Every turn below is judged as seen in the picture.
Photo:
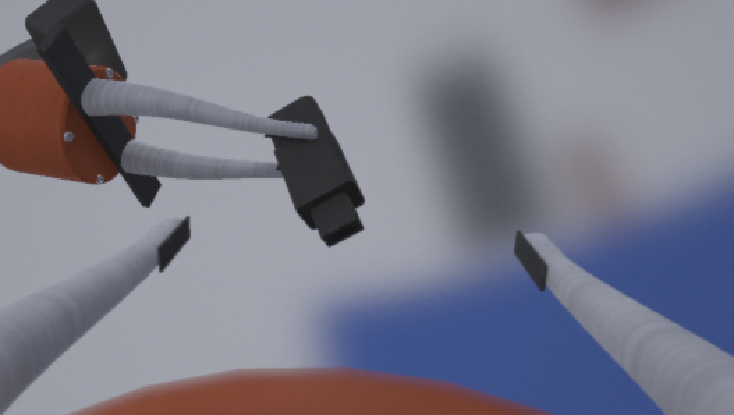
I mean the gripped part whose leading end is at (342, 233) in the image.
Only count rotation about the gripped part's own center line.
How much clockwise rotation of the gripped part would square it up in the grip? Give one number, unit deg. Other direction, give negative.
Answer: +13
